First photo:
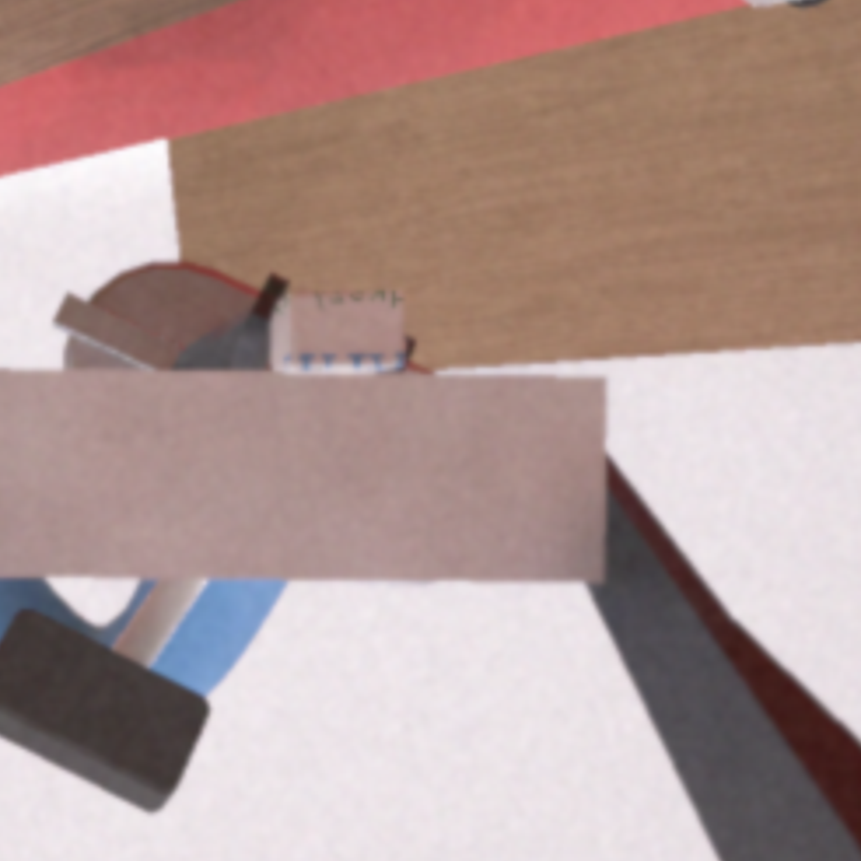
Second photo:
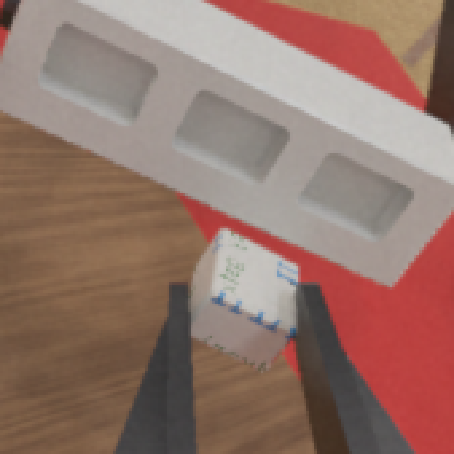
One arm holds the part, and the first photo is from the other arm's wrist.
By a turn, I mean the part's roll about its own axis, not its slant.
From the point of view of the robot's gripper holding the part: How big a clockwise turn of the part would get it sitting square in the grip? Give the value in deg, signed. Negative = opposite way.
-27
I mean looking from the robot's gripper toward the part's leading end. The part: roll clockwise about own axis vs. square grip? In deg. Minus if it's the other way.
27
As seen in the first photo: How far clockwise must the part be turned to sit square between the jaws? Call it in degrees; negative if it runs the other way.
27
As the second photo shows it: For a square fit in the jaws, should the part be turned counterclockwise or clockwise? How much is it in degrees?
27° counterclockwise
